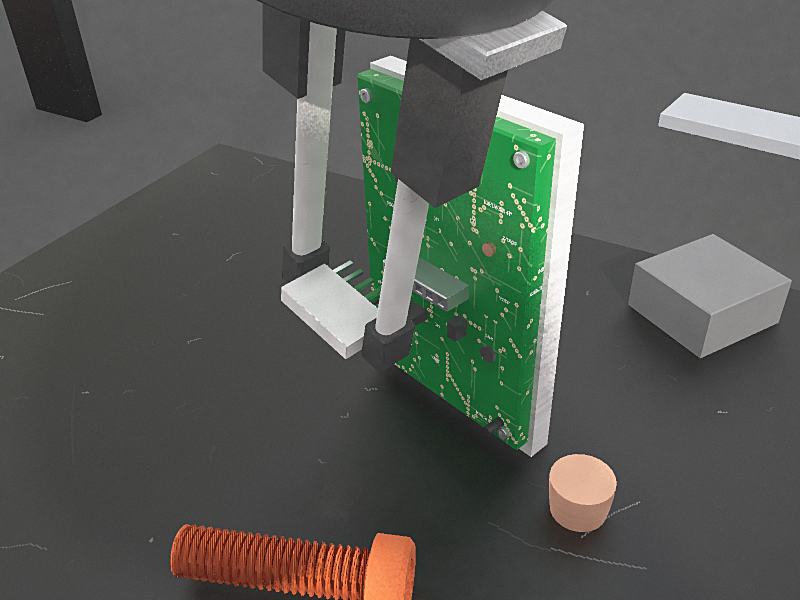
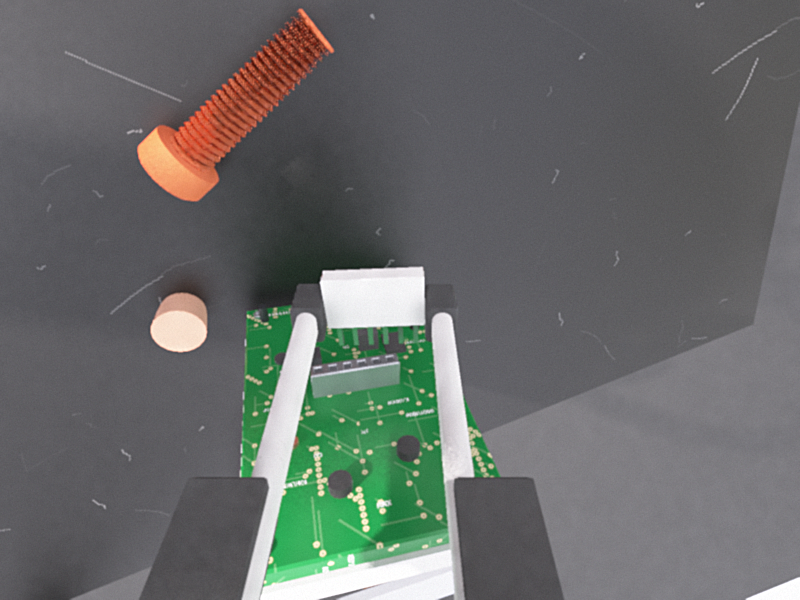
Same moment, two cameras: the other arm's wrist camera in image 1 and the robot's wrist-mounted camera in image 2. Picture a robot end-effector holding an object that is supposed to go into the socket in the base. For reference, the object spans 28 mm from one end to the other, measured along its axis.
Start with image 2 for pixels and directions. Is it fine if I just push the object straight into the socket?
Not yet. Swing the object's rear end 3° right, pivoting on its leading end. Turn it 13° counterclockwise, as seen from its rear end. Move the object 8.8 mm left and 1.1 mm toward the camera. Then guide it straight in.
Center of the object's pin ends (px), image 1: [377, 284]
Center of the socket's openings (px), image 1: [413, 285]
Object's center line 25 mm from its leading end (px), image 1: [319, 318]
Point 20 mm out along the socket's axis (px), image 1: [367, 311]
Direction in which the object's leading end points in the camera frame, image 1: [0.71, -0.44, 0.56]
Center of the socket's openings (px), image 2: [354, 364]
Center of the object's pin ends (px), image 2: [379, 342]
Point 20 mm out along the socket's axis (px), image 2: [351, 318]
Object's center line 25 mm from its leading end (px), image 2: [373, 281]
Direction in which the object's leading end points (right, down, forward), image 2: [0.05, 0.81, 0.58]
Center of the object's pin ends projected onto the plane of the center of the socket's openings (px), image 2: [379, 360]
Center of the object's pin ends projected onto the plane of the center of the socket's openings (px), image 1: [395, 274]
